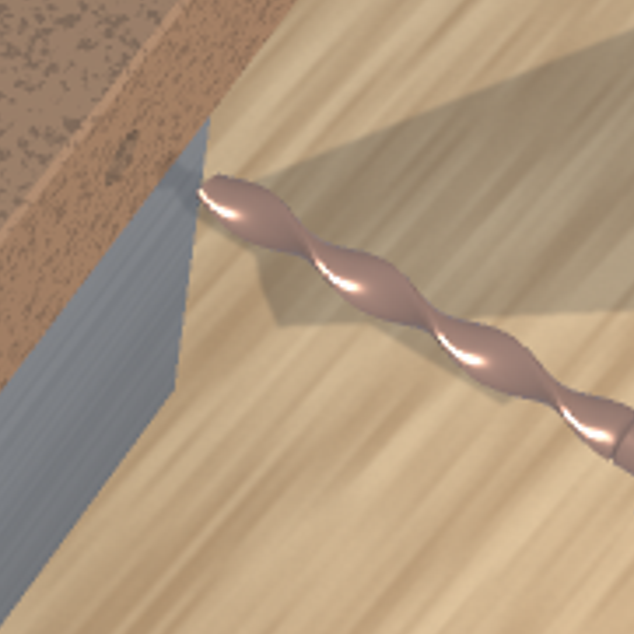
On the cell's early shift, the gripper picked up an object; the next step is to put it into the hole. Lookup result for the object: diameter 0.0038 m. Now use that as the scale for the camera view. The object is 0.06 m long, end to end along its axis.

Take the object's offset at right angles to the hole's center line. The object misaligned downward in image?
No

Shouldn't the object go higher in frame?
No

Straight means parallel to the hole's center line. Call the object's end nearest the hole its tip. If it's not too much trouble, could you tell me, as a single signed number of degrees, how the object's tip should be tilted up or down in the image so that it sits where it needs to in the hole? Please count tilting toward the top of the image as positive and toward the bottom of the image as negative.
-3°
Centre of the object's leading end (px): [208, 186]
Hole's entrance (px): [121, 157]
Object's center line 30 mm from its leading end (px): [587, 414]
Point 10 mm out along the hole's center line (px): [247, 223]
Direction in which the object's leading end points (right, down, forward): [-0.80, -0.51, 0.31]
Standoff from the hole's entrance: 6 mm
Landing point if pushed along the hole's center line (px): [127, 143]
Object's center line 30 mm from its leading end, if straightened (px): [599, 390]
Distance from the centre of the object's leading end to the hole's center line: 1 mm
